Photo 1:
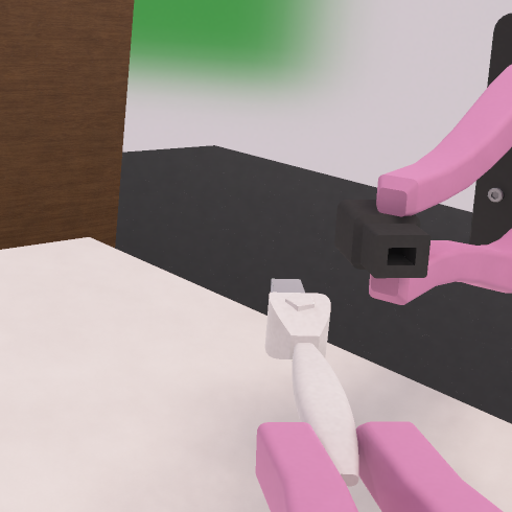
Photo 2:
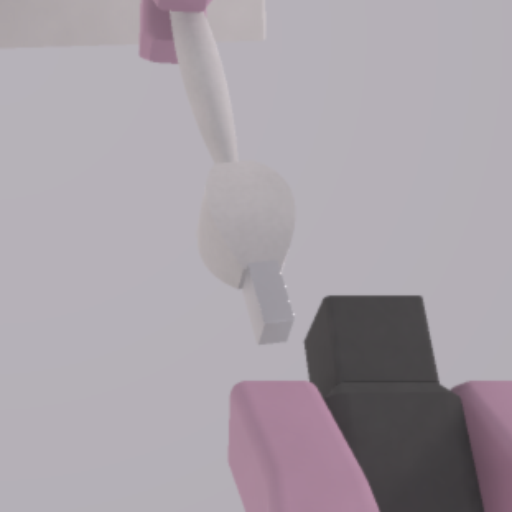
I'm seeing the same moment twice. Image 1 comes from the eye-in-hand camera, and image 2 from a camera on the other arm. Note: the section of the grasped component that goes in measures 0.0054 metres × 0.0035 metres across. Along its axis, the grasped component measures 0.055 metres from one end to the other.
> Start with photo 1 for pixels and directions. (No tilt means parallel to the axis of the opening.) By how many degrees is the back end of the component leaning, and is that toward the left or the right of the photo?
4°, toward the left.

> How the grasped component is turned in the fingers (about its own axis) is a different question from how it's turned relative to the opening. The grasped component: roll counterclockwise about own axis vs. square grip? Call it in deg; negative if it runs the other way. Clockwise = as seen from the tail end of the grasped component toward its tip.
0

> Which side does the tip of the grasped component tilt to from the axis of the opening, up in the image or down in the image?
up

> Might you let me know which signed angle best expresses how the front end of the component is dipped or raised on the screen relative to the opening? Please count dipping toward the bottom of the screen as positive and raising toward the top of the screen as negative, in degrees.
-7°

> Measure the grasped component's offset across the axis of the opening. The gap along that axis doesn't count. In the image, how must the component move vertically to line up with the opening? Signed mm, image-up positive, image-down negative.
+2.6 mm

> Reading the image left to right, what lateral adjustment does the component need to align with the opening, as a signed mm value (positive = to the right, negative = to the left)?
+25.3 mm

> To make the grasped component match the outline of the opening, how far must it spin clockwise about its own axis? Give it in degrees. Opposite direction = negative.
0
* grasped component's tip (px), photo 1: [285, 286]
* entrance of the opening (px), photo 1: [401, 256]
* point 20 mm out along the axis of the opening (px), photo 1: [441, 292]
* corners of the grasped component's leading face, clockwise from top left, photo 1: [271, 278], [300, 278], [298, 295], [269, 294]
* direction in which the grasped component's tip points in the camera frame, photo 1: [0.05, -0.38, 0.92]
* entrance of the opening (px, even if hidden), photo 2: [361, 320]
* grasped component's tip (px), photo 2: [275, 332]
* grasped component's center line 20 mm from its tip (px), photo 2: [234, 185]
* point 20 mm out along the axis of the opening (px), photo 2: [330, 138]
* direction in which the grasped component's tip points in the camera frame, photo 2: [0.12, 0.76, -0.63]
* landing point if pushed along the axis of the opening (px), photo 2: [286, 417]
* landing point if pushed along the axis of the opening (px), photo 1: [274, 269]

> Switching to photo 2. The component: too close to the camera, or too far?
Too far

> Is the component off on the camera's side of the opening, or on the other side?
the other side
